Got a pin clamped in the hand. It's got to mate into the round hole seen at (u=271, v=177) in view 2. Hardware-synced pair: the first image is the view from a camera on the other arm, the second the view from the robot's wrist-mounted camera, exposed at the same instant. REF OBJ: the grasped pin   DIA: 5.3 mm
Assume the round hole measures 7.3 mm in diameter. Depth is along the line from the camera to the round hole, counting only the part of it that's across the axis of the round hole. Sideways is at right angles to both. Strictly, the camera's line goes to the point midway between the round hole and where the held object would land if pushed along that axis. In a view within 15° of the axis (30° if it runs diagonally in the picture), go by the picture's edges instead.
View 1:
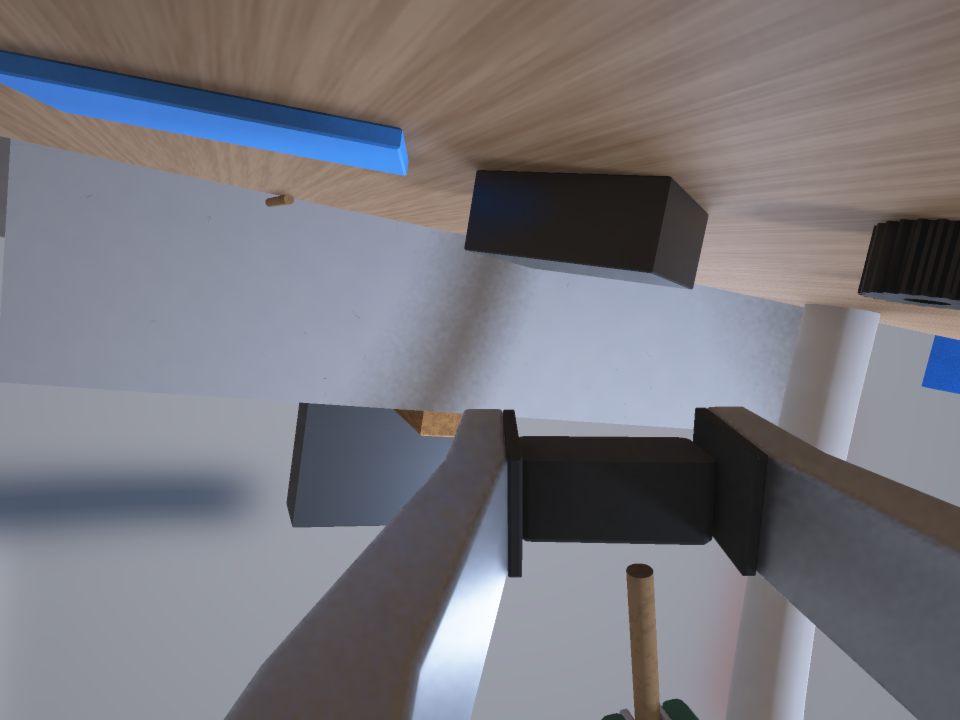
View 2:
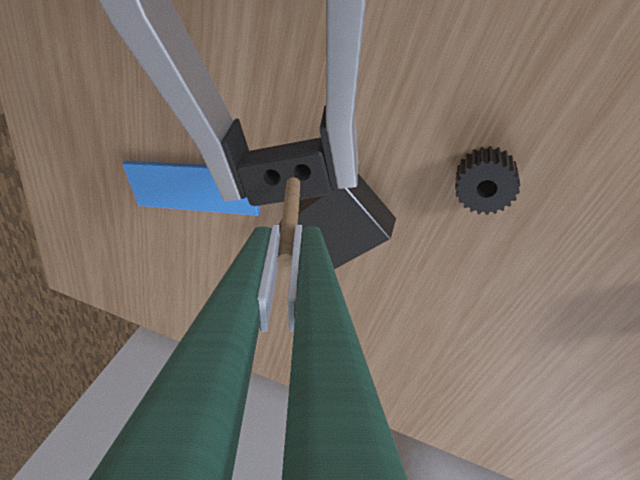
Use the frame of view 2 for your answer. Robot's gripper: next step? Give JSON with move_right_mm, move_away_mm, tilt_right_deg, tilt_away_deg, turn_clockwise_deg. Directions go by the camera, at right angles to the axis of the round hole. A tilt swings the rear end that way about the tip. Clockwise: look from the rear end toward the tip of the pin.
{"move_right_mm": -8.7, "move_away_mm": 6.0, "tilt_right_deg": -8, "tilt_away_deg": -2, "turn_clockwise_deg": 0}
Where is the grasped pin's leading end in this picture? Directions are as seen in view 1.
(639, 570)
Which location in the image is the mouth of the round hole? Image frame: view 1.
(587, 529)
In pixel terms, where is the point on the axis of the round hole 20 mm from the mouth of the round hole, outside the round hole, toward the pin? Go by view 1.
(586, 624)
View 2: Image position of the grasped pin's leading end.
(293, 183)
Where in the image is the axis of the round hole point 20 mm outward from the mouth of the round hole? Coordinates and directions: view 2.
(260, 201)
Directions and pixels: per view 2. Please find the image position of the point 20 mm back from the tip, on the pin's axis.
(290, 213)
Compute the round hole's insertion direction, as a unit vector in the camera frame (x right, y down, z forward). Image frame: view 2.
[0.12, -0.56, 0.82]
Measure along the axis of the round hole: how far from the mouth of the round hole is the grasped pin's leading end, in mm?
8 mm
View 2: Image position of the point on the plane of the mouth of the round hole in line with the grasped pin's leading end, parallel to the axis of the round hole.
(296, 174)
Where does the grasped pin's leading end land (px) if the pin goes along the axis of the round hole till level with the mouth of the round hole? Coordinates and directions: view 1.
(640, 529)
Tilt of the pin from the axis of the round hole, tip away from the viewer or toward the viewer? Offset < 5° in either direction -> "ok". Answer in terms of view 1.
toward
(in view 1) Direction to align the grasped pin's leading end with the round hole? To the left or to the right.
left
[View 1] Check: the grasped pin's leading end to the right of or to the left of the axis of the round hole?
right
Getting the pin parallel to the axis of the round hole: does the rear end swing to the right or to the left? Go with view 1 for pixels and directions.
left
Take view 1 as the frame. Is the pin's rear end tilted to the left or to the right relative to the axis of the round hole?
right
